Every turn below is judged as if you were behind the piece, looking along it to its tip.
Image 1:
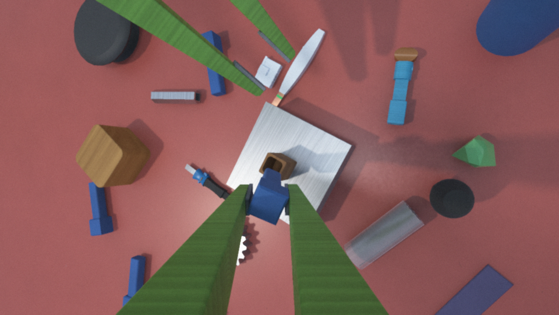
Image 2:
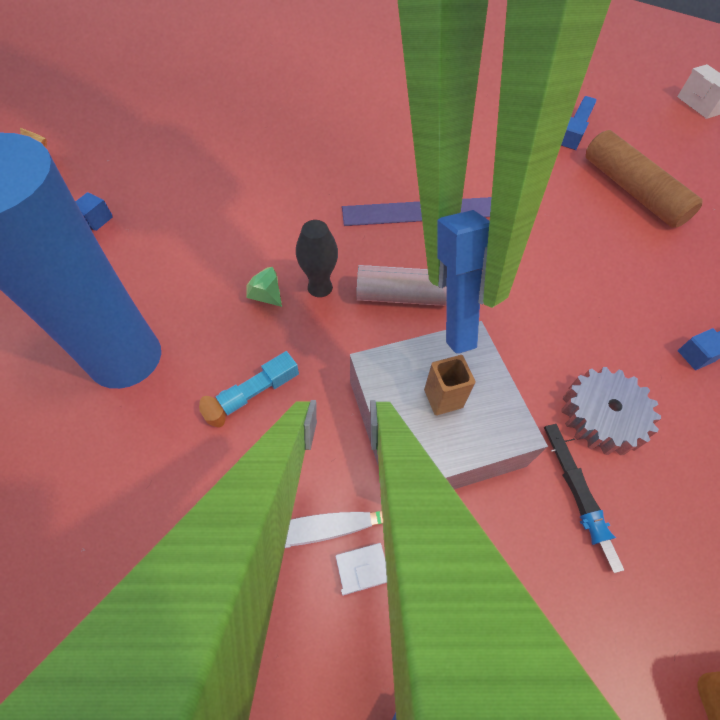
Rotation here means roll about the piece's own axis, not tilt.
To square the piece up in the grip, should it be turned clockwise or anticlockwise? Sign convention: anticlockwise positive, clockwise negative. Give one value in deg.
+24
